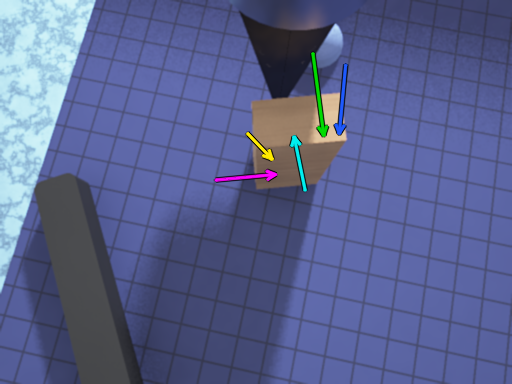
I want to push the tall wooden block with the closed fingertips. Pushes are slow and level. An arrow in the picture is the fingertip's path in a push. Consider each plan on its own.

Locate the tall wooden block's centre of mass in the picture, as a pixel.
(290, 150)

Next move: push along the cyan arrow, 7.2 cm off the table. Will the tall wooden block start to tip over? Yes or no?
Yes

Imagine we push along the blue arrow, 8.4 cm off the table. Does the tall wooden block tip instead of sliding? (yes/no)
yes
